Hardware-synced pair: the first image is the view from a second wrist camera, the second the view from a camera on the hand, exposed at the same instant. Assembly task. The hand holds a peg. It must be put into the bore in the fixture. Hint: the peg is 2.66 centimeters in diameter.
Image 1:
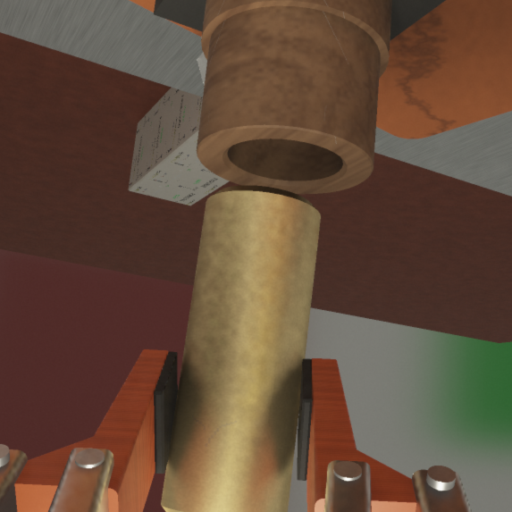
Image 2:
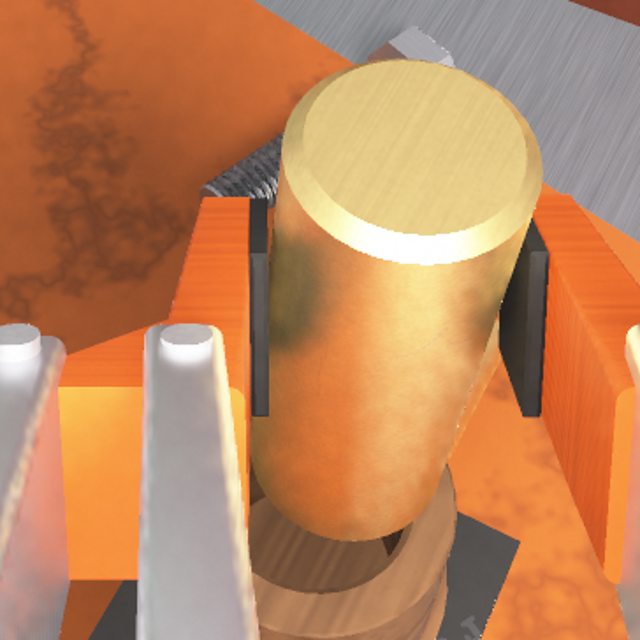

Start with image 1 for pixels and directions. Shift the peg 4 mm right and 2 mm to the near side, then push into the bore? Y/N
Yes. It's already straight, so go ahead.
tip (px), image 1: (264, 202)
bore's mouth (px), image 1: (284, 164)
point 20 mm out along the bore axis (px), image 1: (277, 247)
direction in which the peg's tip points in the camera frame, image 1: [0.11, -0.97, 0.23]
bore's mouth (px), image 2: (313, 495)
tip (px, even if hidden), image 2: (344, 456)
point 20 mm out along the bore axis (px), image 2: (321, 431)
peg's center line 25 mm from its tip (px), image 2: (364, 367)
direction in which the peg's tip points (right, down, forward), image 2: [-0.01, 0.61, 0.79]
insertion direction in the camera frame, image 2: [0.02, 0.61, 0.79]
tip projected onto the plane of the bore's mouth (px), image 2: (340, 484)
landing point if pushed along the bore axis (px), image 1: (268, 165)
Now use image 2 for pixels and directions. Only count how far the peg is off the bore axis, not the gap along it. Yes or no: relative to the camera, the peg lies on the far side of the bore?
Yes
